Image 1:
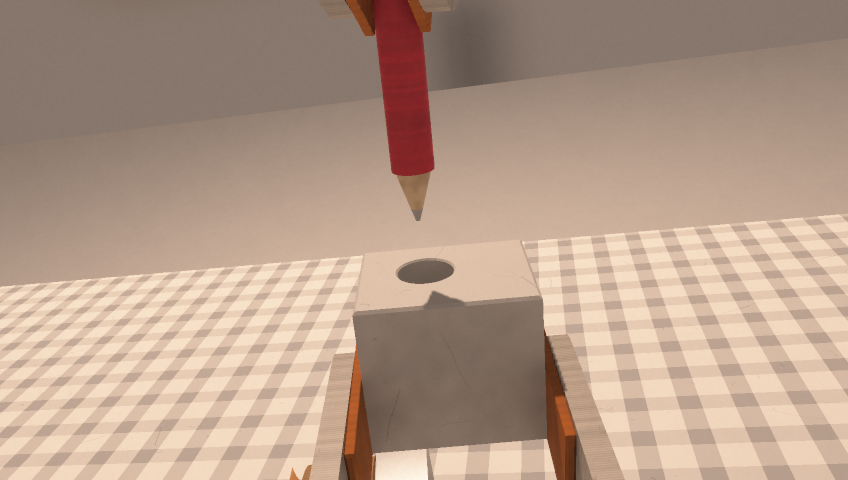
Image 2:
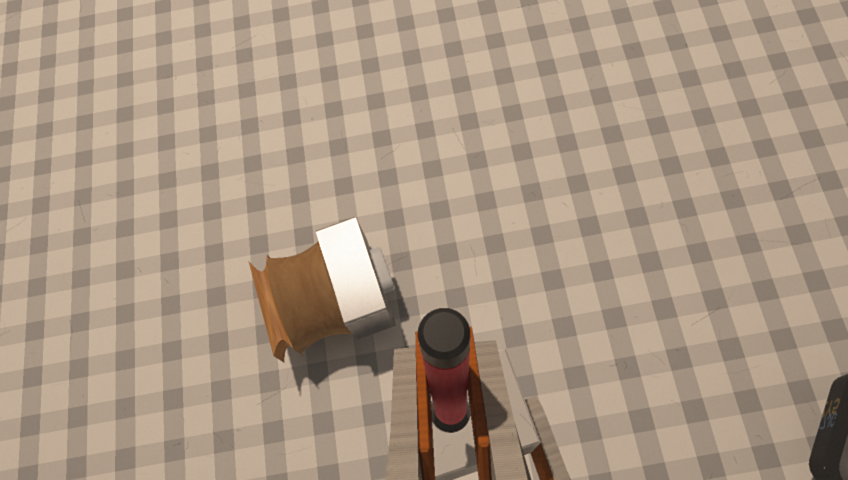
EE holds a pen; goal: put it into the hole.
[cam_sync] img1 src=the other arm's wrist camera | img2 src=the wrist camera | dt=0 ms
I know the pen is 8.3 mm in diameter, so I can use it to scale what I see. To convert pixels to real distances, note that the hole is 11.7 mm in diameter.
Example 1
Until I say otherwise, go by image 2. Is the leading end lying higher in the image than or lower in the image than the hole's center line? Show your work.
Leading end at [451, 413], hole at [450, 411]
Gap along the axis ≈ 12.0 mm
Pushed straight in, it lands at [451, 419]
Its miss has a component of 8.1 px toward the bottom of the picture
Scale that way ≈ 3.55 px/mm
Offset = 8.1 / 3.55 = 2.3 mm
Answer: Lower
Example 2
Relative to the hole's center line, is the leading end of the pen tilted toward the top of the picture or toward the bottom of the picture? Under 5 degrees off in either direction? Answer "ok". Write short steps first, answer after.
Leading end at [451, 413]
50 mm back along its center line: [447, 378]
If it were straight, that would be at [447, 378]
The difference has a component of 0.0 px toward the top of the picture
At about 4.89 px/mm, that's 0.0 / 4.89 = 0.0 mm
Its rear end leans asin(0.0 / 50) = 0° that way
Answer: ok
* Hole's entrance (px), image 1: [425, 270]
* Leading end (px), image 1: [418, 220]
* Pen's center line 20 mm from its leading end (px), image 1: [408, 120]
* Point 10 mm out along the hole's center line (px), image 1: [420, 225]
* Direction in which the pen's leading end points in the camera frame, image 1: [0.09, 0.92, 0.38]
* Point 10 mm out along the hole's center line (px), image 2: [449, 406]
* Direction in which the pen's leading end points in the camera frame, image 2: [0.04, 0.38, 0.93]
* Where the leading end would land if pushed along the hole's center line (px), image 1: [423, 275]
